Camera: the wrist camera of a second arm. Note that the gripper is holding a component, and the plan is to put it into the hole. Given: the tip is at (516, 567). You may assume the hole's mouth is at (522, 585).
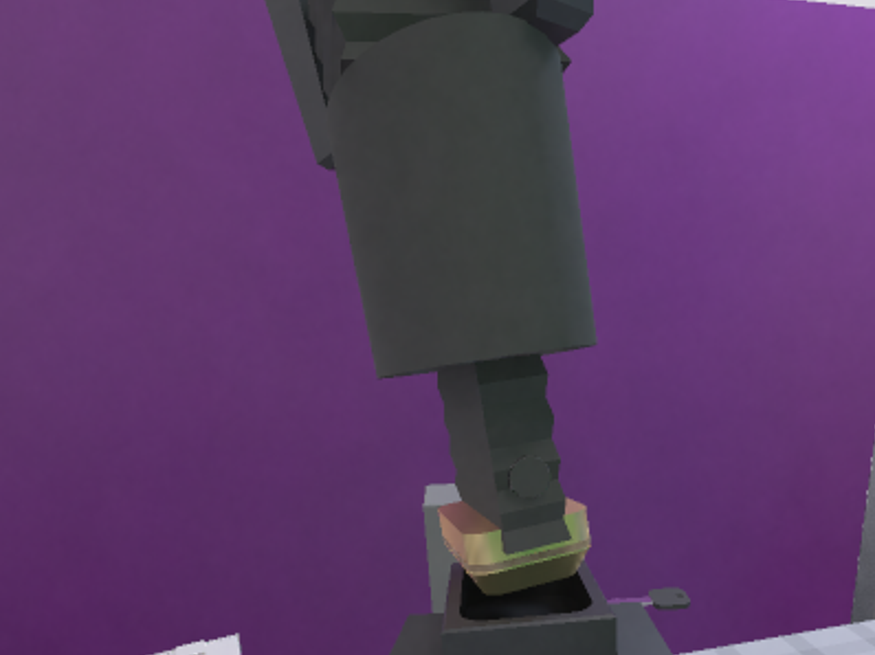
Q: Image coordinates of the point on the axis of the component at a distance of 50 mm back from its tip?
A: (462, 242)

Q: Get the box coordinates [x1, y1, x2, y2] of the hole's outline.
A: [458, 556, 596, 623]

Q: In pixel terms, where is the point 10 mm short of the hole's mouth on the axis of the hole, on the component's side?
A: (518, 523)

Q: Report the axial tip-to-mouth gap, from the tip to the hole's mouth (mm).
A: 2.2 mm

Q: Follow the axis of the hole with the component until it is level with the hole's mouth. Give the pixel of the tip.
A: (517, 580)

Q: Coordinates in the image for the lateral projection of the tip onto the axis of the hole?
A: (521, 572)

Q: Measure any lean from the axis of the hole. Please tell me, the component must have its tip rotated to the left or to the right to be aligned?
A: To the left.

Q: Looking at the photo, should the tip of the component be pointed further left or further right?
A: It should be pointed further left.

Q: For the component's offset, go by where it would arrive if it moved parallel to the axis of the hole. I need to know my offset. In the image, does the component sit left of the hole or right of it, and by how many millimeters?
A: Left of it, 0.7 mm

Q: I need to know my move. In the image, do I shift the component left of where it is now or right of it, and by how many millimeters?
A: Right of it, 0.7 mm

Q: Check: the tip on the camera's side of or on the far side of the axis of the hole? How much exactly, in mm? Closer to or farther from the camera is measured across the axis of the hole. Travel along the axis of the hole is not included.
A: Far side, 2.3 mm

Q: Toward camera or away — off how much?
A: 2.3 mm away from the camera.

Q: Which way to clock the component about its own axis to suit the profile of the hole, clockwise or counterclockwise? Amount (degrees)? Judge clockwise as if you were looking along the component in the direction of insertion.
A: Clockwise, 13°

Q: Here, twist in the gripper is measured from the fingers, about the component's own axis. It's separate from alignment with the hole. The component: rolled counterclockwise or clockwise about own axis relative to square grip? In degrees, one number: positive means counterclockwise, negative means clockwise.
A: -25

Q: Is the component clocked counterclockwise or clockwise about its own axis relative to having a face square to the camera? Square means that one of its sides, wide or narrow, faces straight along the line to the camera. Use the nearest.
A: Counterclockwise
